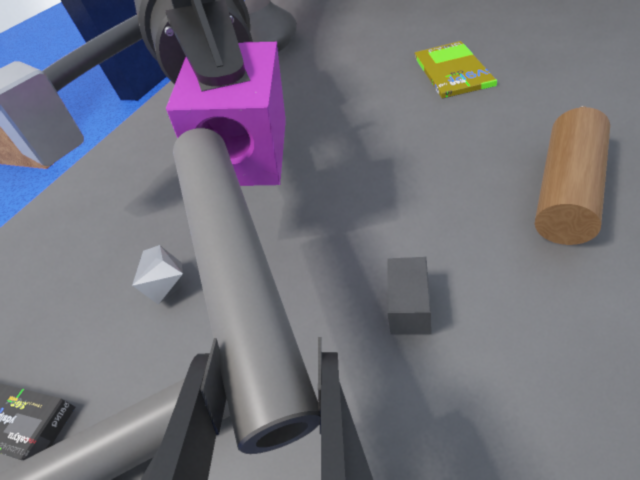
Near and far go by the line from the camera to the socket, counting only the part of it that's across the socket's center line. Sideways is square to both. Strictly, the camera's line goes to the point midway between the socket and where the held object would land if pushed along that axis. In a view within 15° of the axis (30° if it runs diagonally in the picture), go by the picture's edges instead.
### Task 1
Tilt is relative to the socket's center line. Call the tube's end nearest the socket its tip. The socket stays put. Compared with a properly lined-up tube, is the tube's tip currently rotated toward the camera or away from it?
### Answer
The tip is rotated 11° away from the camera.

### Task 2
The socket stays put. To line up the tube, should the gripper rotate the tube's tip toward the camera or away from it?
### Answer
Rotate the tip 11° toward the camera.

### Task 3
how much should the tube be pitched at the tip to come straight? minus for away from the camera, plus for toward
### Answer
+11°

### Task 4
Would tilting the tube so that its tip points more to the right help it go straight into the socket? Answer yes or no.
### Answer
yes

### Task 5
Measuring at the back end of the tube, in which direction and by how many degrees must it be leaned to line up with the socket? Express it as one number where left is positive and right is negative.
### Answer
+18°

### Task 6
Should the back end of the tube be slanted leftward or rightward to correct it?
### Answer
It should be slanted leftward.

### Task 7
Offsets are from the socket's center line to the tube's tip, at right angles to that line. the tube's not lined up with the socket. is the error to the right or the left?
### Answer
to the left

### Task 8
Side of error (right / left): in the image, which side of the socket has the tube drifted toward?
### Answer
Left

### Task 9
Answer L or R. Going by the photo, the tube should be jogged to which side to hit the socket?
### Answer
R

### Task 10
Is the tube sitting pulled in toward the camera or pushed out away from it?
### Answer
Pushed out away from the camera, 5.9 mm.

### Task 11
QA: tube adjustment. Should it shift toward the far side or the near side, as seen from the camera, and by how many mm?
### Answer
Near side, 5.9 mm

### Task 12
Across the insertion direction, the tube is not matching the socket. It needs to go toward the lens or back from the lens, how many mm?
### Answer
Toward the lens, 5.9 mm.
